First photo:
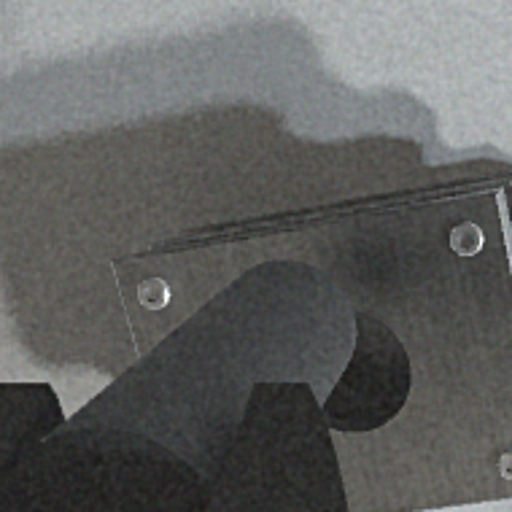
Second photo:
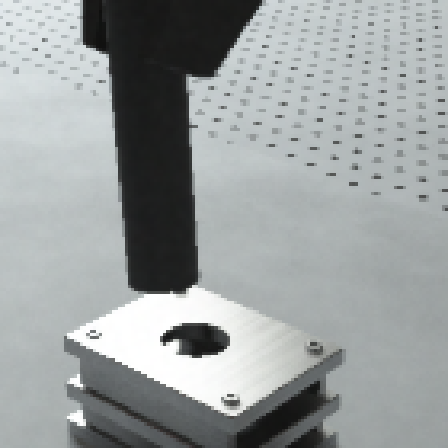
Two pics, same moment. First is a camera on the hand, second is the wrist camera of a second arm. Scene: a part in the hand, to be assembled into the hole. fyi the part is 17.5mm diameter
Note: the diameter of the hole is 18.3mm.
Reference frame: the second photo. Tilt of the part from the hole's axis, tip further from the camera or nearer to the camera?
Nearer
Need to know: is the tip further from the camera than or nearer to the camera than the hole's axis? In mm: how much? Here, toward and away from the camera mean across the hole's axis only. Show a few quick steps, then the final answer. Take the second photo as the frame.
The second photo: tip at (163, 280), hole at (195, 339)
The first photo: tip at (287, 328), hole at (348, 372)
Let g be the gap along the axis, d the offset away from the second photo's camera, and s the offset to the right in the second photo
s ≈ -8.0 mm
In the second photo it looks 14.3 mm out along the axis: 0.87 g + 0.5 d + 0.01 s = 14.3
In the first photo it looks -9.3 mm across the axis (down is positive): 0.99 d + 0.15 s = -9.3
Solving: g = 21.2 mm, d = -8.2 mm
Answer: 8.2 mm nearer
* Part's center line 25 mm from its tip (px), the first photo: (243, 379)
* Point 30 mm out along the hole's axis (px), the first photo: (286, 434)
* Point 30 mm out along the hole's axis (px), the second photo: (196, 234)
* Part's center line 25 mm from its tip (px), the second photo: (156, 182)
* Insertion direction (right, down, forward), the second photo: [-0.01, 0.87, 0.48]
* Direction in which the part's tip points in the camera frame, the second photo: [0.06, 0.91, 0.41]
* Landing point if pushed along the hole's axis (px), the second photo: (164, 355)
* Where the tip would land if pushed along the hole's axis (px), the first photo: (332, 294)
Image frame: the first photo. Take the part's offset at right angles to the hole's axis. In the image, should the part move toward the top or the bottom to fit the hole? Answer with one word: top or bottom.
bottom
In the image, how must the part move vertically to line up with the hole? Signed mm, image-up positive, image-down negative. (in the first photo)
-11.3 mm
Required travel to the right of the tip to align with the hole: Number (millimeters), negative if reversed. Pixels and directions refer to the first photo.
1.7
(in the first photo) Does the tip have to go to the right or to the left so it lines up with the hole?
Right
